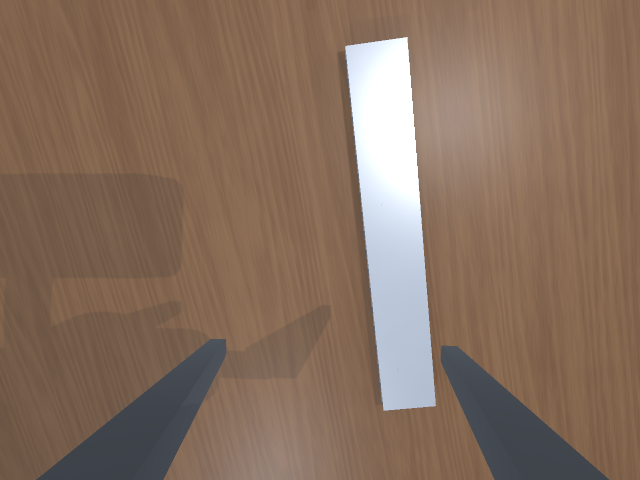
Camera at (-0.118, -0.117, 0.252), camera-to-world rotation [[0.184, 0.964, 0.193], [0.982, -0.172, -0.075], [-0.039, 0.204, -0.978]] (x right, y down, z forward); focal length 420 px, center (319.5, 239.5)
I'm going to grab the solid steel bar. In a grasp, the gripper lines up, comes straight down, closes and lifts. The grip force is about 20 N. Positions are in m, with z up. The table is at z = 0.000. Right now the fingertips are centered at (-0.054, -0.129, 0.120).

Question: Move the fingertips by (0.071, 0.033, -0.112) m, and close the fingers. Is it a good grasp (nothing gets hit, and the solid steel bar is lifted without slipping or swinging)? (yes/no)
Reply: no

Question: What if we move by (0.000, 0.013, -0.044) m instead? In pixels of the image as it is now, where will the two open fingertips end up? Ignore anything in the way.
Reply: (279, 297) and (445, 301)

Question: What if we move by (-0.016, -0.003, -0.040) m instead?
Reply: (235, 271) and (407, 275)

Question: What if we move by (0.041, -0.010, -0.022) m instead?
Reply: (238, 415) and (415, 422)

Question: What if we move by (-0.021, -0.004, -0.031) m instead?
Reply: (224, 266) and (405, 270)

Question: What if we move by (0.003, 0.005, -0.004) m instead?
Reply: (246, 347) and (455, 354)
